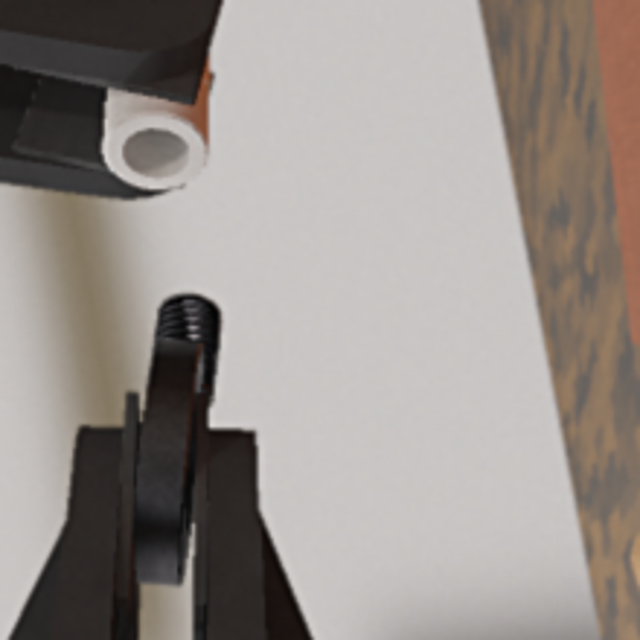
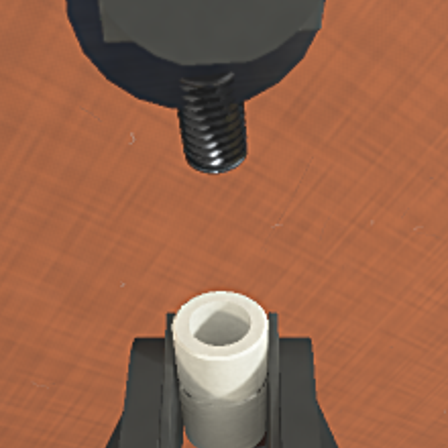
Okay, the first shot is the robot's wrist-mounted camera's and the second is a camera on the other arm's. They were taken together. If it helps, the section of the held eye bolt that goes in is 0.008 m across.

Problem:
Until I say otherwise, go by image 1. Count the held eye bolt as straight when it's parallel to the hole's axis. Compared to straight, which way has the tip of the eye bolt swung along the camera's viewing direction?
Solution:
Away from the camera
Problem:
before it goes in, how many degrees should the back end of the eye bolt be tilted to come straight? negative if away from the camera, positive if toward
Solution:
-3°
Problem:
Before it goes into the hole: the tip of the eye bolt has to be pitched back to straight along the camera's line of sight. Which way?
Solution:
Toward the lens
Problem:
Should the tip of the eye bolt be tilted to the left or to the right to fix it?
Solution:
The tip should be tilted to the left.
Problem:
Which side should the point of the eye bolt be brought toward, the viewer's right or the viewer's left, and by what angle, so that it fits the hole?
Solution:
The viewer's left, 5°
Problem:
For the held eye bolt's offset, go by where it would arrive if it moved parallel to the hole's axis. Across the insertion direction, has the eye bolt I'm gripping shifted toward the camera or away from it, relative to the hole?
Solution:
It has shifted away from the camera.
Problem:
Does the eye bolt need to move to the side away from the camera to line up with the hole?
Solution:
No
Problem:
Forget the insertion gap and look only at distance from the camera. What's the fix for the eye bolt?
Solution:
Move it toward the camera.
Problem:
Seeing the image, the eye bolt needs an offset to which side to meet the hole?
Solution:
The left
